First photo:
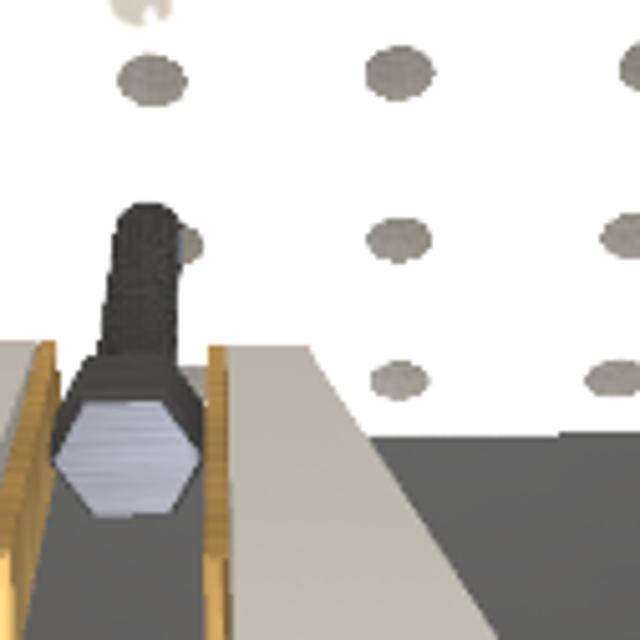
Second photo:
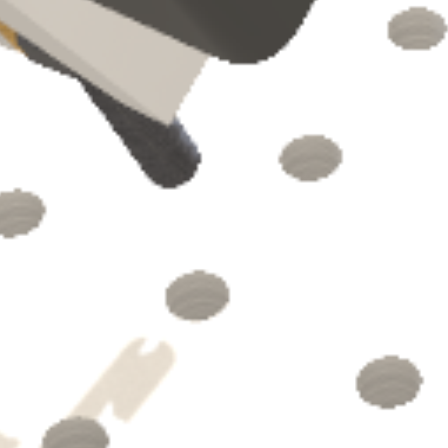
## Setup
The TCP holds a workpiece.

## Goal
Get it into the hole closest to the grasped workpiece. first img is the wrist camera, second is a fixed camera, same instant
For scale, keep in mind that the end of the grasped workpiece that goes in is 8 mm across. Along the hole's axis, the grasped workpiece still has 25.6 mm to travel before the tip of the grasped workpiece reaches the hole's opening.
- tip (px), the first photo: [148, 230]
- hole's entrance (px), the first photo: [152, 81]
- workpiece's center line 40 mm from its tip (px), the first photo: [128, 442]
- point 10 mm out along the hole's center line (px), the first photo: [147, 134]
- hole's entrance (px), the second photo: [197, 295]
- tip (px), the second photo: [173, 163]
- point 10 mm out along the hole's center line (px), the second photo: [189, 247]
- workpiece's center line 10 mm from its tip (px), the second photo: [149, 128]
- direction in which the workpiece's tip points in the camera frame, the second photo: [0.22, 0.44, 0.87]
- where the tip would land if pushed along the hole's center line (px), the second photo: [192, 289]
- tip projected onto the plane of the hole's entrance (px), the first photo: [162, 84]
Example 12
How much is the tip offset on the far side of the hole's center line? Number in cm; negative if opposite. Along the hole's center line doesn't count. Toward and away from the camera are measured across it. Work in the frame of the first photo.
0.0
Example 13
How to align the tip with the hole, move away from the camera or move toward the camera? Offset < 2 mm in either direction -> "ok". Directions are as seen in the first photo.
ok
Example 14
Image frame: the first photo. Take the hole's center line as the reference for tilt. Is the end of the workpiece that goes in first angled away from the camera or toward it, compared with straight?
away
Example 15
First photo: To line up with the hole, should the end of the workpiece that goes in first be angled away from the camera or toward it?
toward
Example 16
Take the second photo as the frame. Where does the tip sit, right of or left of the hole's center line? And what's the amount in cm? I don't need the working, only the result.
left, 0.1 cm
